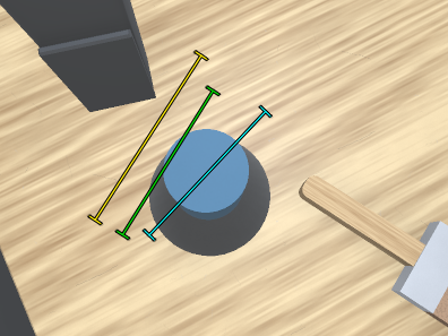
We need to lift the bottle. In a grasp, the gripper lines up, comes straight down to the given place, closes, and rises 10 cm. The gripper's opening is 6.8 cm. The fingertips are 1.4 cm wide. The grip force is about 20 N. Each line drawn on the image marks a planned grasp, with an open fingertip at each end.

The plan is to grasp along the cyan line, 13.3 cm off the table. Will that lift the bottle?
Yes
